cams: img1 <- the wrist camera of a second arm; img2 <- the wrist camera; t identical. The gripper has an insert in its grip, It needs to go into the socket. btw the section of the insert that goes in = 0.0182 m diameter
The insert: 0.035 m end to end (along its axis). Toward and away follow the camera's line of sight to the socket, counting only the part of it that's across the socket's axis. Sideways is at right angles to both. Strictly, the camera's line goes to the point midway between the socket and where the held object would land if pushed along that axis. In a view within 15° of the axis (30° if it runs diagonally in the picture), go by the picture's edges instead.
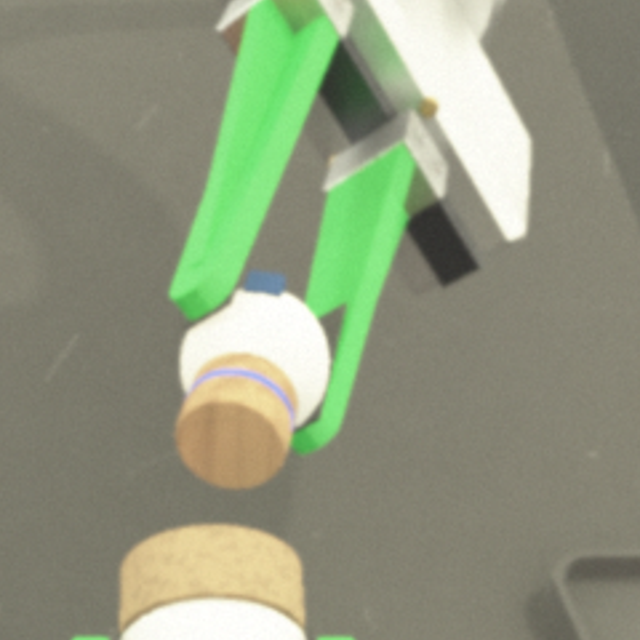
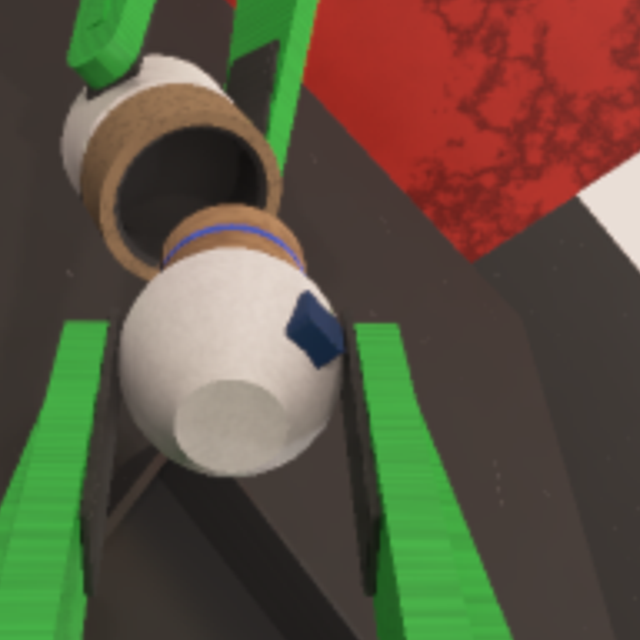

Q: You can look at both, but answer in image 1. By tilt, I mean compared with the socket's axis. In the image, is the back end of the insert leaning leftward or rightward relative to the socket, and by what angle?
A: Rightward, 12°

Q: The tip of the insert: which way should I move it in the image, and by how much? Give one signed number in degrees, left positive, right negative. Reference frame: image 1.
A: -12°
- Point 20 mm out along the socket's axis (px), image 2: [239, 265]
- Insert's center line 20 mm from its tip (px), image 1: [252, 374]
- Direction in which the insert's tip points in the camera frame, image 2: [-0.01, -0.53, 0.85]
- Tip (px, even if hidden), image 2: [231, 267]
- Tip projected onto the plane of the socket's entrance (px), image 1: [233, 575]
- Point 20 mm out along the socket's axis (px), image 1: [209, 465]

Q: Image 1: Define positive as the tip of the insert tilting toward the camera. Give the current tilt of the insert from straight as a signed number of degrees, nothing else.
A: 15
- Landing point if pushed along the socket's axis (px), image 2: [175, 188]
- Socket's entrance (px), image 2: [192, 201]
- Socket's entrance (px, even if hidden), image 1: [211, 574]
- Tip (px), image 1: [229, 446]

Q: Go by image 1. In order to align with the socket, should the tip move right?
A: No

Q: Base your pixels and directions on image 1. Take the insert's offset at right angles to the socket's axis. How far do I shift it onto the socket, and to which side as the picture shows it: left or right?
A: 3 mm to the left
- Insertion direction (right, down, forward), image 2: [-0.34, -0.51, 0.79]
